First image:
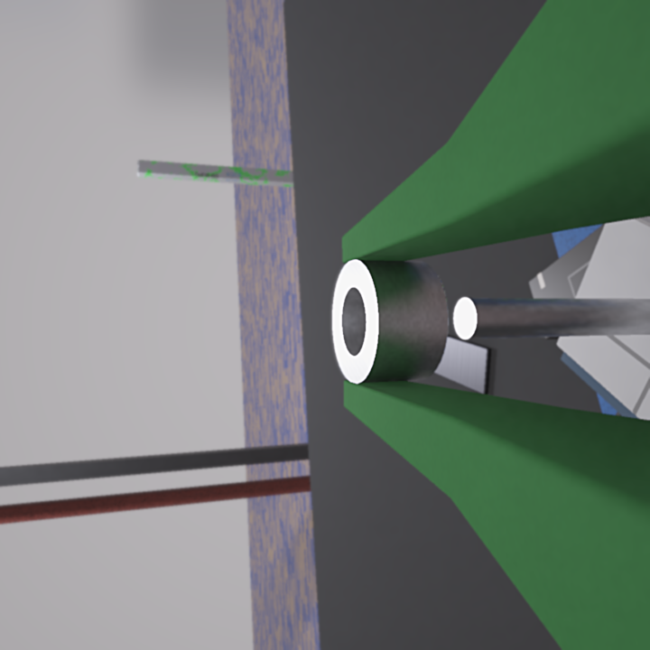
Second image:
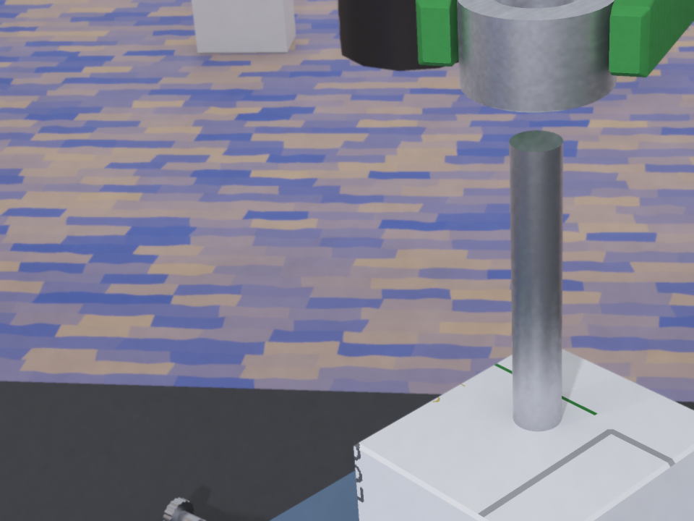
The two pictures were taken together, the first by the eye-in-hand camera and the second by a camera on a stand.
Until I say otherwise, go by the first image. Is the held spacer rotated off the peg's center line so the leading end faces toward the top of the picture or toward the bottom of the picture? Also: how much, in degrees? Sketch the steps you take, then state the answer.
Leading end at (419, 320)
10 mm back along its center line: (368, 321)
If it were straight, that would be at (368, 321)
The difference has a component of 0.1 px toward the bottom of the picture
At about 5.64 px/mm, that's 0.1 / 5.64 = 0.0 mm
Its tail end leans asin(0.0 / 10) = 0° that way
Answer: 0 deg
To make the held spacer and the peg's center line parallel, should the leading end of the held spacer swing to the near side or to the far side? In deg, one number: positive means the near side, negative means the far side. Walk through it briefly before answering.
If it were straight, the held spacer would be seen about 62° from end-on
It's seen about 63° from end-on
Its tail end leans 63 - 62 = 1° to the far side, so its leading end points to the near side
Answer: -1
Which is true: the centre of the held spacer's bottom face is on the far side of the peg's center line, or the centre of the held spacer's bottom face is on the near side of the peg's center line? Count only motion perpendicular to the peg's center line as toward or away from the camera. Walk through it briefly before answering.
The first image: leading end at (419, 320), peg at (464, 318)
The second image: leading end at (537, 82), peg at (536, 141)
Let g be the gap along the axis, d the offset away from the first image's camera, and s the offset downward in the first image
s ≈ 0.4 mm
In the first image it looks 8.2 mm out along the axis: 0.85 g + 0.53 d = 8.2
In the second image it looks 8.0 mm out along the axis: 0.91 g - 0.4 d - 0.08 s = 8.0
Solving: g = 9.2 mm, d = 0.8 mm
Answer: Far side
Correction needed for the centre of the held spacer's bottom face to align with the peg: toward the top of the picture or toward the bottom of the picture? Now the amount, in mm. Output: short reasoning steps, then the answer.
Leading end at (419, 320), peg at (464, 318)
Gap along the axis ≈ 9.1 mm
Pushed straight on, it lands at (462, 320)
Its miss has a component of 1.9 px toward the bottom of the picture
Scale that way ≈ 5.35 px/mm
Offset = 1.9 / 5.35 = 0.4 mm
Answer: Up, 0.4 mm
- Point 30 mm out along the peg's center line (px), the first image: (311, 319)
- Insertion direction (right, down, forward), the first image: [0.95, -0.01, 0.32]
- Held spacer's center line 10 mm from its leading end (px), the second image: (537, 13)
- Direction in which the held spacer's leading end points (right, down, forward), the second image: [0.06, 0.88, 0.47]
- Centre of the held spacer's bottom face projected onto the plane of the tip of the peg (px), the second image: (537, 143)
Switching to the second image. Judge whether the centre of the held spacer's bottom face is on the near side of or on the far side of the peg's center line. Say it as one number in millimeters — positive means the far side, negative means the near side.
-0.8
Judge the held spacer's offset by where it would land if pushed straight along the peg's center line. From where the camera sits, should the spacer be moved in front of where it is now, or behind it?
behind
